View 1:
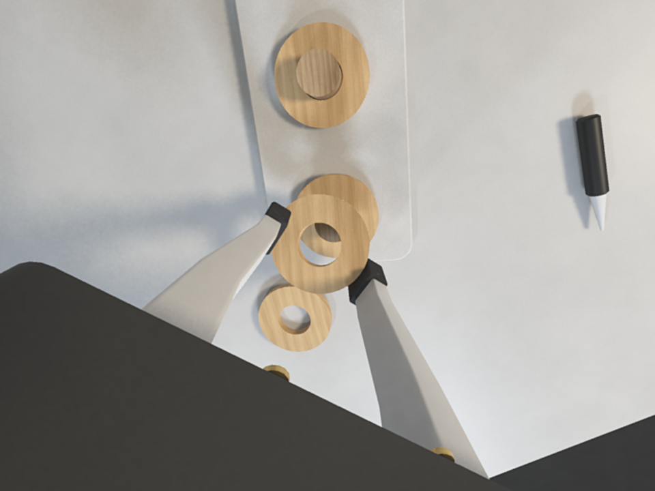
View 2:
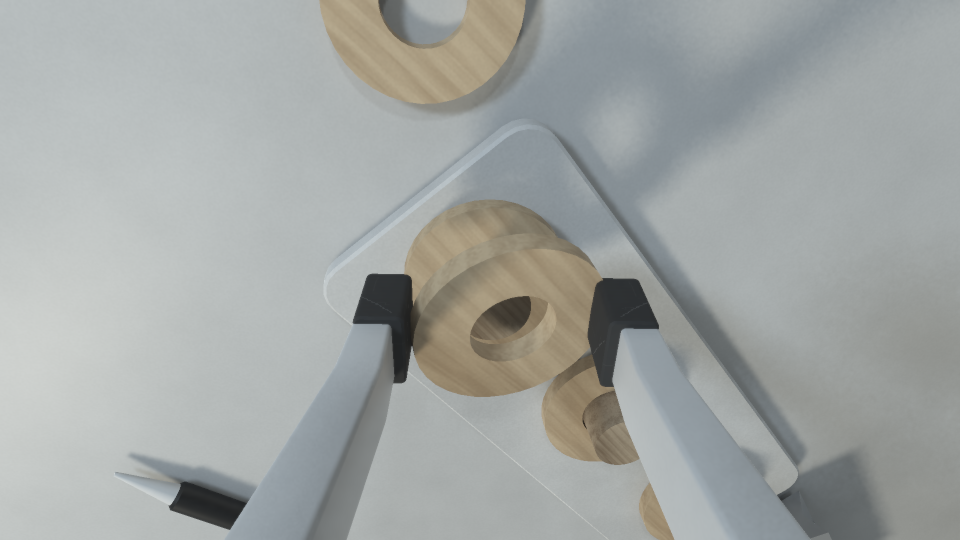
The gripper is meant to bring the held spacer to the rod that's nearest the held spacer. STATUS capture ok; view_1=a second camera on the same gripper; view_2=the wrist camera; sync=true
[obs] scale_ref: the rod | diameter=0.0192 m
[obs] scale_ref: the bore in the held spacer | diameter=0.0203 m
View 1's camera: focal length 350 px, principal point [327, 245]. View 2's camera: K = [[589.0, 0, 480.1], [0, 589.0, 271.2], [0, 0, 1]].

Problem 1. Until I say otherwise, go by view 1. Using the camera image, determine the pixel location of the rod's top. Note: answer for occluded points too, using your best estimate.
[333, 224]
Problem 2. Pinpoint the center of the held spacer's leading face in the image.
[321, 243]
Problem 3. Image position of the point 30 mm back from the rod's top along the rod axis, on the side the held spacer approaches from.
[327, 242]
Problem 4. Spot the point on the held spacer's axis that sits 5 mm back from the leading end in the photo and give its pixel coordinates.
[319, 244]
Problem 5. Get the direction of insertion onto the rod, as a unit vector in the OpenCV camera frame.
[0.10, -0.31, 0.95]
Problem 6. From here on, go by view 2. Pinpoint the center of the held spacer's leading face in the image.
[506, 313]
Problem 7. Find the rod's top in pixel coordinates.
[494, 310]
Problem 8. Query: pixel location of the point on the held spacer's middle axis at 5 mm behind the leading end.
[512, 328]
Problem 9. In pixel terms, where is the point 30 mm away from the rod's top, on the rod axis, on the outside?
[515, 390]
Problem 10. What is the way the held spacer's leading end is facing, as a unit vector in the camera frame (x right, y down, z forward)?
[-0.26, -0.63, 0.74]
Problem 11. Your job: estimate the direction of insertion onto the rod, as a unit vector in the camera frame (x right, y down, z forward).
[-0.13, -0.51, 0.85]
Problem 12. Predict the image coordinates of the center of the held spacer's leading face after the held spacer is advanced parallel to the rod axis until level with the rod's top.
[498, 284]
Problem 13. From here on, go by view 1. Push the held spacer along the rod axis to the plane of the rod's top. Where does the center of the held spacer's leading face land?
[323, 235]
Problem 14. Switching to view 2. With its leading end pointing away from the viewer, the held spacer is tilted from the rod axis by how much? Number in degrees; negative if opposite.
-11
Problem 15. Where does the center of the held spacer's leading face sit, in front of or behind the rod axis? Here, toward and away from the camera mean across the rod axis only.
In front
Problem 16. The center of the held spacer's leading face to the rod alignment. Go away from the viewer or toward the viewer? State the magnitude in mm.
7.4 mm away
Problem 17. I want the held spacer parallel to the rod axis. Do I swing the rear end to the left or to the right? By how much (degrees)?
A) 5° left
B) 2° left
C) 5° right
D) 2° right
A
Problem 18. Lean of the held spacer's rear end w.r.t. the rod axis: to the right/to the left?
Right
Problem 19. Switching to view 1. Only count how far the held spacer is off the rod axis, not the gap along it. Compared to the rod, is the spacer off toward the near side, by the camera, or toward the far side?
Toward the far side, 7.5 mm.
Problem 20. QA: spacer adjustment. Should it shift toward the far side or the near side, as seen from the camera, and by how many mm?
Near side, 7.5 mm
